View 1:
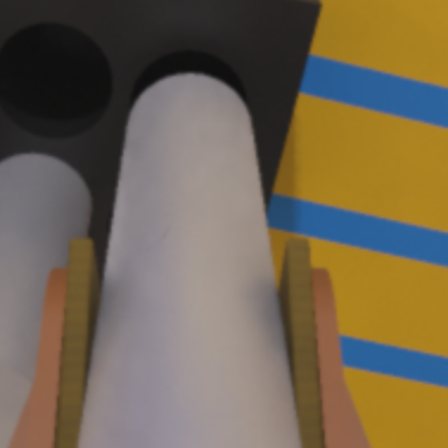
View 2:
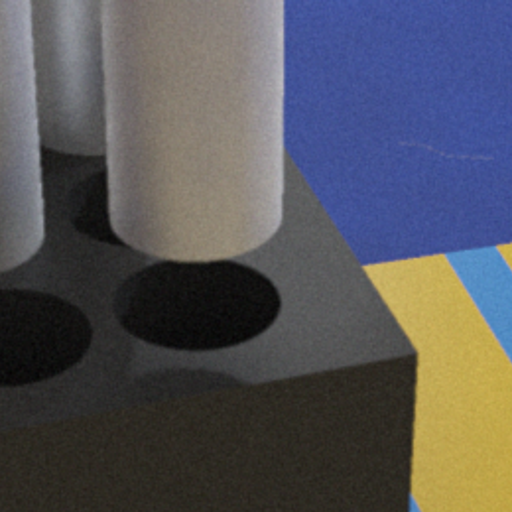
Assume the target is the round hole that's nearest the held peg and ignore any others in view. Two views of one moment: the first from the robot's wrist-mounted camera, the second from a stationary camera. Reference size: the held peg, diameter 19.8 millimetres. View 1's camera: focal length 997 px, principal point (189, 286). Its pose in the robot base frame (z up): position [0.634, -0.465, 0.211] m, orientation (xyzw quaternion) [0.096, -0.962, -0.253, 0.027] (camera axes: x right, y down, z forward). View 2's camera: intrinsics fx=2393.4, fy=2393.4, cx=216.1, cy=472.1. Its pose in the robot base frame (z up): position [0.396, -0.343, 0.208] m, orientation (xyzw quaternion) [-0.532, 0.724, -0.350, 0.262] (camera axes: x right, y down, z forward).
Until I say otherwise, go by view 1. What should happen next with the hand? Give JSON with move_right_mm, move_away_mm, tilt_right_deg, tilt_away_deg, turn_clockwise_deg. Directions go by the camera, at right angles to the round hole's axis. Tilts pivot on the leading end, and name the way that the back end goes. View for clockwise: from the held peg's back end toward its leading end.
{"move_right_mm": -0.1, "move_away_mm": 0.0, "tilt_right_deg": 0, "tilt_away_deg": 0, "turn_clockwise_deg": 0}
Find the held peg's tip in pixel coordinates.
(189, 134)
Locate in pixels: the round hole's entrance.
(188, 108)
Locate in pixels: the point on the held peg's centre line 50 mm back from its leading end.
(189, 290)
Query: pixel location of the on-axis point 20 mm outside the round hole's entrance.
(189, 152)
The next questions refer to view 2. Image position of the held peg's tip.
(195, 214)
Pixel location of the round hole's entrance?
(196, 302)
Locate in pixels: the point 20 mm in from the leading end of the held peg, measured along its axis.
(193, 58)
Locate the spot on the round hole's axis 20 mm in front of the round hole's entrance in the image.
(194, 155)
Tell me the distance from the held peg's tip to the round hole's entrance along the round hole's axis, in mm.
12 mm
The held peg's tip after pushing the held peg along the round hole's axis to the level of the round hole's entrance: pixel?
(197, 303)
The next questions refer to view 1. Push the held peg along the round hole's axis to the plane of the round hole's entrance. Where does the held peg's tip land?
(189, 108)
